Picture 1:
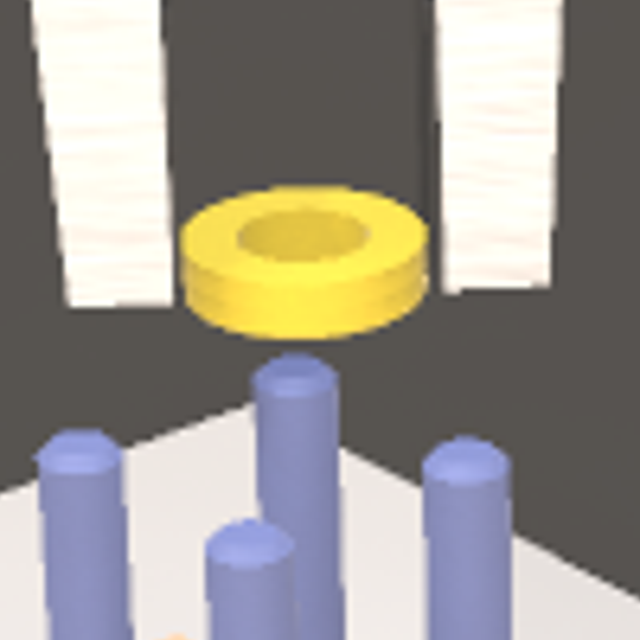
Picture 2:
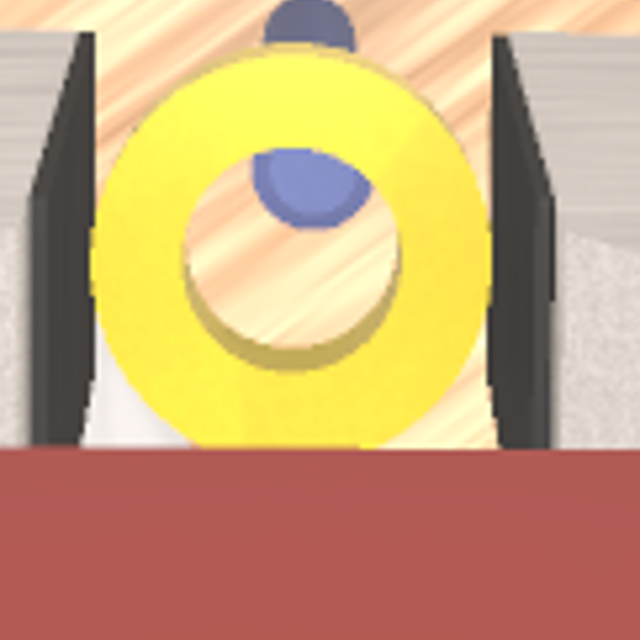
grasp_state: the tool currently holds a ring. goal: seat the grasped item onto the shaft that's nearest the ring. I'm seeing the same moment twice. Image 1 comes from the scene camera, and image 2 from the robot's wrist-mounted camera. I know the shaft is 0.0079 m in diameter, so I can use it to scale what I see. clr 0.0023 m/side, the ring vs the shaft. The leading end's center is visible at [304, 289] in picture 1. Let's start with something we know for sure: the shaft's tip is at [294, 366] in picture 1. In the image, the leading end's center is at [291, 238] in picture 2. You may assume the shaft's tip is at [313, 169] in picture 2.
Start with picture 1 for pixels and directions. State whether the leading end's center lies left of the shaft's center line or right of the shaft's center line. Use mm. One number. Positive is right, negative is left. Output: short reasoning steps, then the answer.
Leading end at [304, 289], shaft at [294, 366]
Gap along the axis ≈ 6.5 mm
Pushed straight on, it lands at [307, 353]
Its miss has a component of 13.1 px right
Scale that way ≈ 10.72 px/mm
Offset = 13.1 / 10.72 = 1.2 mm
So: 1.2
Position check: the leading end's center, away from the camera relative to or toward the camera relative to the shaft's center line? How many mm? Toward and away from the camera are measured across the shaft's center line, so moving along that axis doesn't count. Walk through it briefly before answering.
Leading end at [304, 289], shaft at [294, 366]
Gap along the axis ≈ 6.5 mm
Pushed straight on, it lands at [307, 353]
Its miss has a component of 12.5 px away from the camera
Scale that way ≈ 4.43 px/mm
Offset = 12.5 / 4.43 = 2.8 mm
So: 2.8 mm away
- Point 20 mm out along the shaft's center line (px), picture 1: [287, 166]
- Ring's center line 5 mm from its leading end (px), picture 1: [303, 240]
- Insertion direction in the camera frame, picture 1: [0.01, 0.87, 0.50]
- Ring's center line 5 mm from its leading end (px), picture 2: [291, 257]
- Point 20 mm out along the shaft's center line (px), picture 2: [316, 240]
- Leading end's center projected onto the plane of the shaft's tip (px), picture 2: [292, 215]
